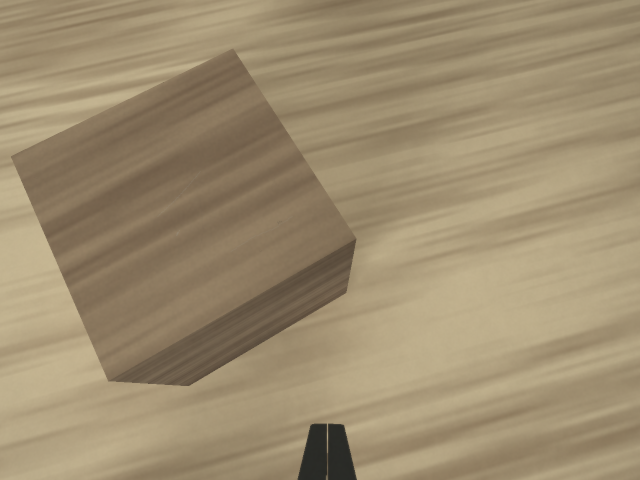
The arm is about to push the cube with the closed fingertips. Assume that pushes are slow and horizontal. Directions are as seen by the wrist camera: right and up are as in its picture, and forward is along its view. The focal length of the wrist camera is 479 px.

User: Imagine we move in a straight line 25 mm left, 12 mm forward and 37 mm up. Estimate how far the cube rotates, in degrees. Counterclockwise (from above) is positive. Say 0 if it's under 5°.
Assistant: 0

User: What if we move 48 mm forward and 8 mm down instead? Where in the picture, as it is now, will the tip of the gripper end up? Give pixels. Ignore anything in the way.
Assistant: (325, 395)
